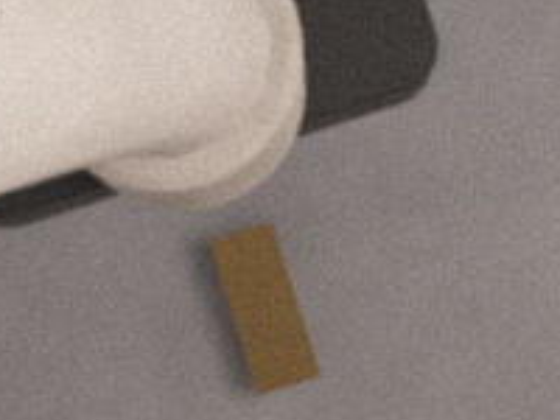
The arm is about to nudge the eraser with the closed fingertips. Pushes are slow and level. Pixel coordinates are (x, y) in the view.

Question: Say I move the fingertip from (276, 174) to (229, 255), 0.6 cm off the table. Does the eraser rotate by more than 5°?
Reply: Yes.
